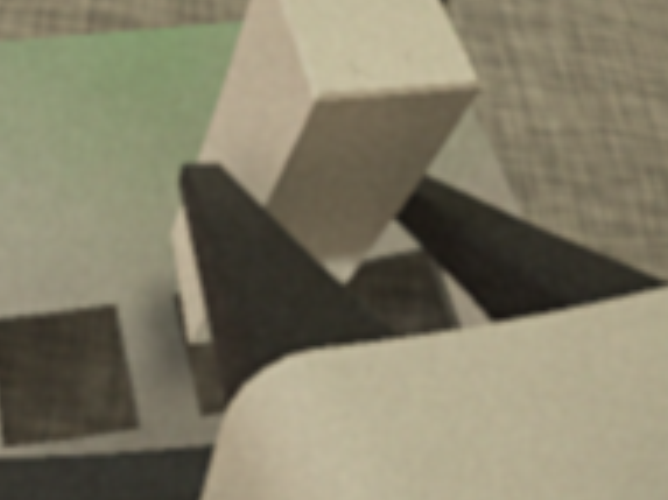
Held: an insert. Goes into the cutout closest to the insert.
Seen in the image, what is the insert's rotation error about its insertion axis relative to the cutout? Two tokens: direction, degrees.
clockwise 5
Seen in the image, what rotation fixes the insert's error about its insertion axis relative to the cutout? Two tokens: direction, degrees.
anticlockwise 5
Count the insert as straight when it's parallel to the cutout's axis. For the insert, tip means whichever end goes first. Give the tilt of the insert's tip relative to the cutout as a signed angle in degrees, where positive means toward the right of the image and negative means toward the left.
+3°
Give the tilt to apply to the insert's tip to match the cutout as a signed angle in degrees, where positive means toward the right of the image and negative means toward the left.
-3°
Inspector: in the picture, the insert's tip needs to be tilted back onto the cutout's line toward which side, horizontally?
Left
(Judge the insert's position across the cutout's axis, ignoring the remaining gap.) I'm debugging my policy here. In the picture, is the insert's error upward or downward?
Upward
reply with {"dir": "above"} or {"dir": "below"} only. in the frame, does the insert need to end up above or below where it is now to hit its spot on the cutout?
{"dir": "below"}
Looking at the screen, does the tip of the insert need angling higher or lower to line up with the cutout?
Higher
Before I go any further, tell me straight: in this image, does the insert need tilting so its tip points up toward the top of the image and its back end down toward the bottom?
Yes
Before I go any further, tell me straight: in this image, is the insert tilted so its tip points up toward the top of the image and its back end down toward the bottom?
No
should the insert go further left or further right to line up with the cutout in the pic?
further right
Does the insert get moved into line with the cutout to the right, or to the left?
right
